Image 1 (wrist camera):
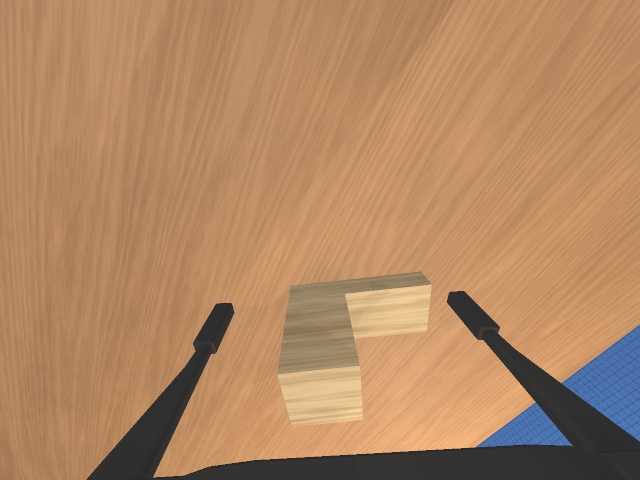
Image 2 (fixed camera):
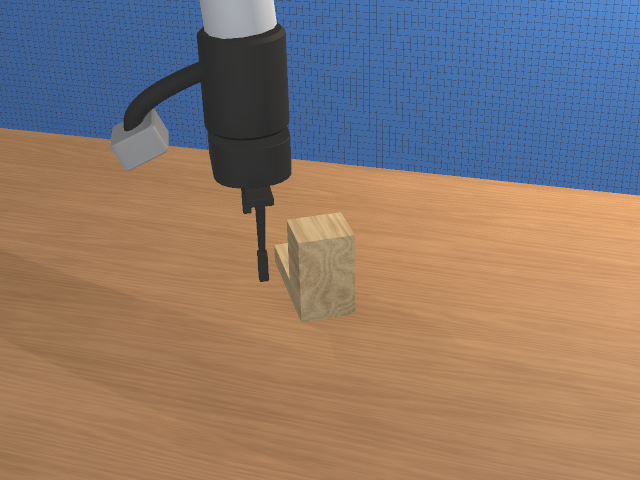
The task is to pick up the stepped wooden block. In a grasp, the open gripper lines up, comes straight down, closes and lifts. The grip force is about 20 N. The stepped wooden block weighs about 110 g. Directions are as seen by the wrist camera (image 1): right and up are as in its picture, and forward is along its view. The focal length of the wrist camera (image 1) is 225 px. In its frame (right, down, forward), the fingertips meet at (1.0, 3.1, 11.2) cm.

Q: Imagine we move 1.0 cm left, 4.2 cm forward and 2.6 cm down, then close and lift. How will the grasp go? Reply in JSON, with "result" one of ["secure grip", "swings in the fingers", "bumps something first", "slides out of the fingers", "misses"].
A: {"result": "secure grip"}

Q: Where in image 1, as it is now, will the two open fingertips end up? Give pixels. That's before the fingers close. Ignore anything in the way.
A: (242, 328) and (398, 319)
